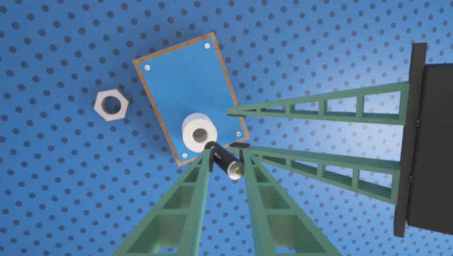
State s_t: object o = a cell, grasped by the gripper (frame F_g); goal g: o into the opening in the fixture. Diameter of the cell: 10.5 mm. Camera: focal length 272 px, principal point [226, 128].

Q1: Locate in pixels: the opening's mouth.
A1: [200, 135]
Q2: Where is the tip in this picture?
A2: [211, 148]
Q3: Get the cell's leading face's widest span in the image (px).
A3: 15 px
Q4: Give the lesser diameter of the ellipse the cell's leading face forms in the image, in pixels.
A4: 13 px
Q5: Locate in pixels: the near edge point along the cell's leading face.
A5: [208, 141]
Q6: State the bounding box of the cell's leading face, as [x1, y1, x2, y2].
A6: [204, 141, 218, 155]
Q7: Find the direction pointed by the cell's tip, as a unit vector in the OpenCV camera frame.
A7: [-0.36, -0.20, 0.91]
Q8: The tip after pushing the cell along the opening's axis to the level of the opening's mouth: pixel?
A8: [206, 137]
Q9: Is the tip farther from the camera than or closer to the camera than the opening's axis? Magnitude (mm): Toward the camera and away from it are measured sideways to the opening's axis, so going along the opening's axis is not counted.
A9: farther, 3.1 mm
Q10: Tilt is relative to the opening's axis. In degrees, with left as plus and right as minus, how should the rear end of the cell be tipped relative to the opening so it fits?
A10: +11°
